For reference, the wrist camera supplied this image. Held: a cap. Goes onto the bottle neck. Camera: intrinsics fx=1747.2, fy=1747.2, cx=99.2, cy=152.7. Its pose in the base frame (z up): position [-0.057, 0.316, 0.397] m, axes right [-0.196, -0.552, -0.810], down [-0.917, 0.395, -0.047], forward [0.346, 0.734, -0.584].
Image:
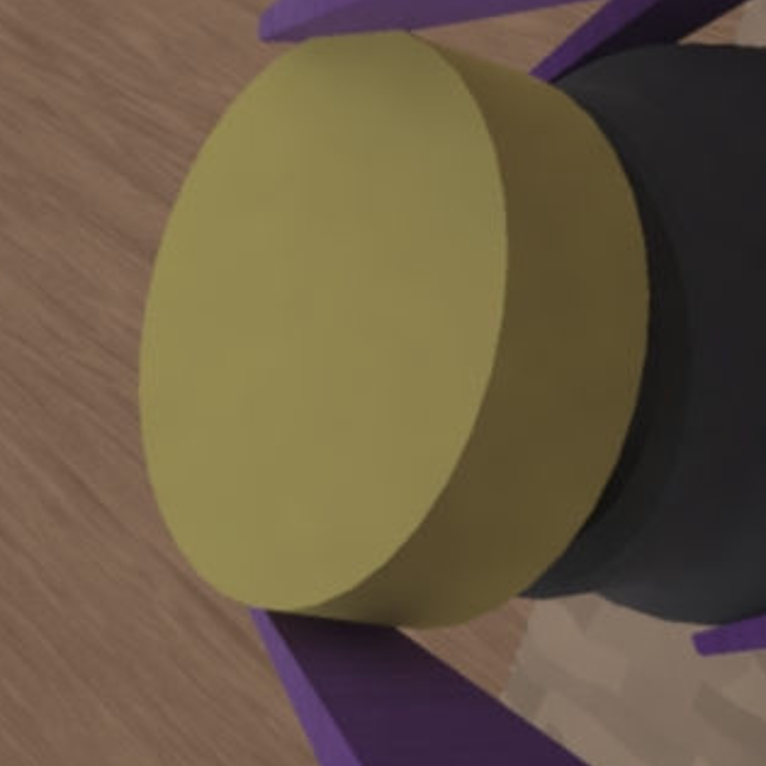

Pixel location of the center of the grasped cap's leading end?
(433, 341)

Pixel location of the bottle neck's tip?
(496, 338)

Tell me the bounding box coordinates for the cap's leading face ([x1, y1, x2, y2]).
[265, 70, 650, 629]

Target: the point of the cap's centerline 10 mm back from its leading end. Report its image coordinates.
(344, 319)

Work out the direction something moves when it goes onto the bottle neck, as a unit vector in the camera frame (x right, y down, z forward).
[0.86, 0.02, 0.50]

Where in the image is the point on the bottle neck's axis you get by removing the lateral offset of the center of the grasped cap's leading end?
(433, 341)

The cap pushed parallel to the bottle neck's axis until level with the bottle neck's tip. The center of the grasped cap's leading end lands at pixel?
(495, 338)

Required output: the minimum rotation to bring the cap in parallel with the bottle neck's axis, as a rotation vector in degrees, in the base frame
[-4, -12, 1]

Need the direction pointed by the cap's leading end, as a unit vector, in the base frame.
[-0.22, -0.03, -0.97]

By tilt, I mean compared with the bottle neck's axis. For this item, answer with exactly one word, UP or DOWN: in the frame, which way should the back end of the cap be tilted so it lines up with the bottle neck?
DOWN

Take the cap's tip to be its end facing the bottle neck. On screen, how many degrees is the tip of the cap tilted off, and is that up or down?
13°, down

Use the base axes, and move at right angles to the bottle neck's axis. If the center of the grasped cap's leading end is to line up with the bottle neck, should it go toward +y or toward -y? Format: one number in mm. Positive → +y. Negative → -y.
0.0

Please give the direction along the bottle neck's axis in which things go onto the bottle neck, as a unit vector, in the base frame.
[-0.01, -0.10, -0.99]

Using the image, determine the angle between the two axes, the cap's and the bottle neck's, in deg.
13°
